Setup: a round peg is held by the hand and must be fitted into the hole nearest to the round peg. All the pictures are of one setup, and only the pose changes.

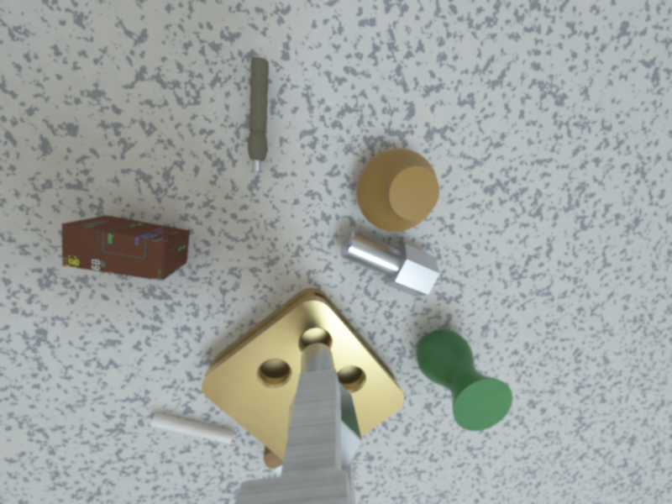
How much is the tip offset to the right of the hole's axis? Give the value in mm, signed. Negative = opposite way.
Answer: 0
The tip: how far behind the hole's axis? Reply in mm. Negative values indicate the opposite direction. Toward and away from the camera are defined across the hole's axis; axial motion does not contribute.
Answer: 0

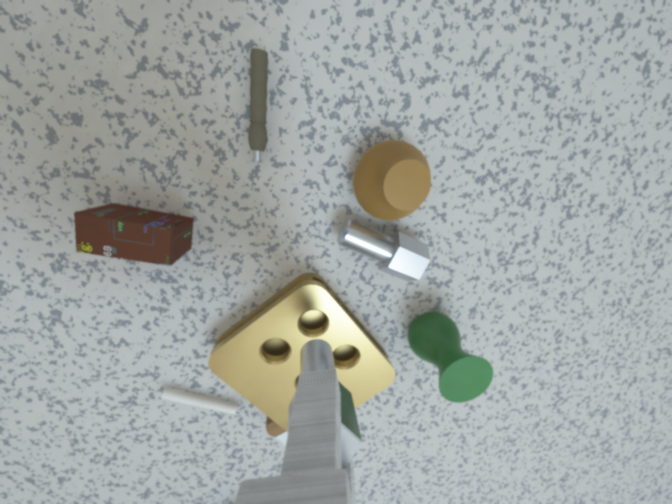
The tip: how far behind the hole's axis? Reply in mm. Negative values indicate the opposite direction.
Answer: 0

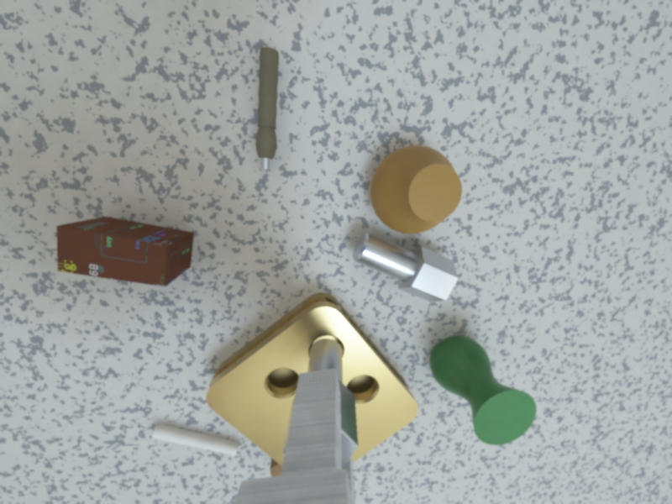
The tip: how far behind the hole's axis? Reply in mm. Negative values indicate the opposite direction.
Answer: -2

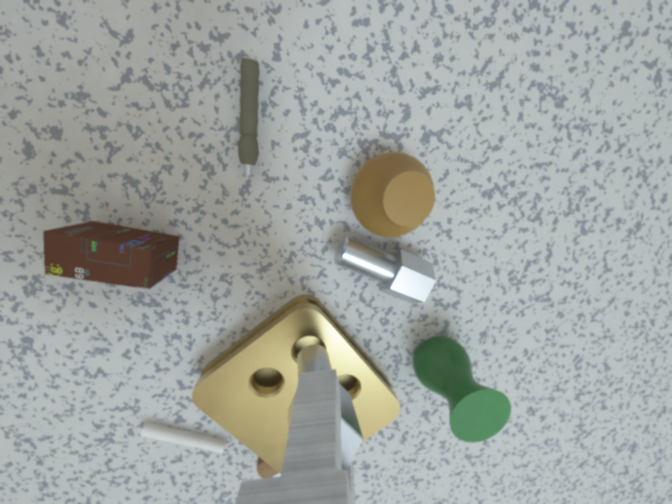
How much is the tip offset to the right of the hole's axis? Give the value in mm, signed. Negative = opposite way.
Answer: +2
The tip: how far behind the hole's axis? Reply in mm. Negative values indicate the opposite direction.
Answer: -2

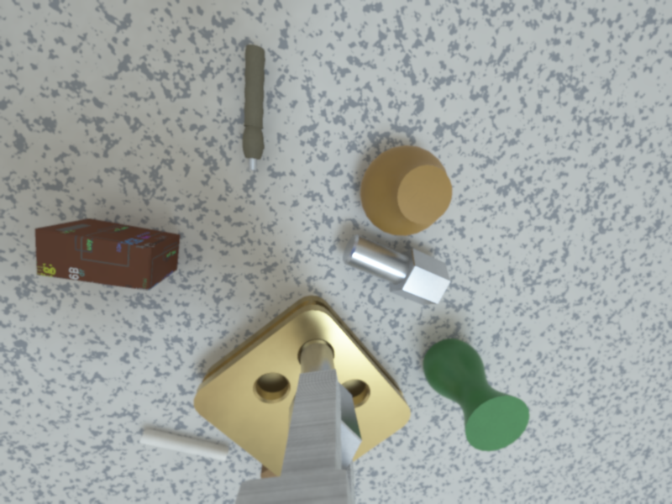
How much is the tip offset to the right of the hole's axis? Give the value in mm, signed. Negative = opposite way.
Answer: 0
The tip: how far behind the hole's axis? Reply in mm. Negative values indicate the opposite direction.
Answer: 0
